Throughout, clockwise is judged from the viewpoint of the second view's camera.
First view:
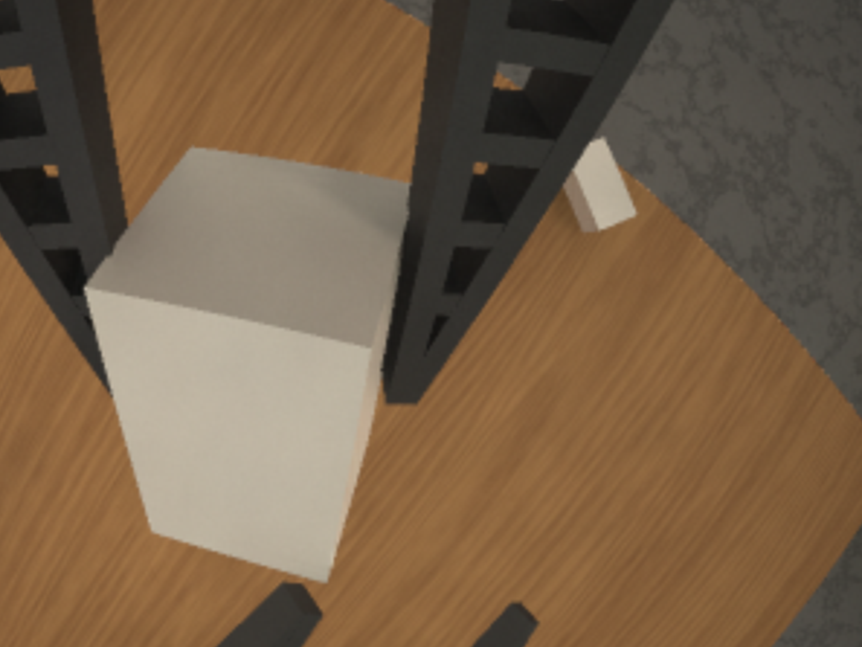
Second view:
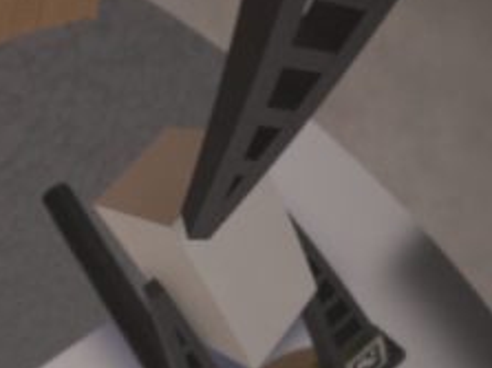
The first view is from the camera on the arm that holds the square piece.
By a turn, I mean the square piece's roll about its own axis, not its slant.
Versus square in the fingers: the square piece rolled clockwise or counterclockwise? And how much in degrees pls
17 degrees counterclockwise
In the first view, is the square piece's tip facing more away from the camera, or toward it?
Away
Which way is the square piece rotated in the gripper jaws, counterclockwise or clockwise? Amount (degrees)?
17 degrees counterclockwise
